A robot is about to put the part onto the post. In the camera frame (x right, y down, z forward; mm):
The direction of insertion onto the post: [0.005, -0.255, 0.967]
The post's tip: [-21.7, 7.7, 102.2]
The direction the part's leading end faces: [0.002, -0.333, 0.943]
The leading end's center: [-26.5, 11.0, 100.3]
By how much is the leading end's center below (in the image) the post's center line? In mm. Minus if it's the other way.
2.7
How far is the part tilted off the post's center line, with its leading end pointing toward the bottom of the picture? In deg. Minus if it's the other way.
-5
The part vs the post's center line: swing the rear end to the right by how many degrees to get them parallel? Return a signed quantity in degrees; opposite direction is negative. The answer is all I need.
0
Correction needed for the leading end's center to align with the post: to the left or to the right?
right
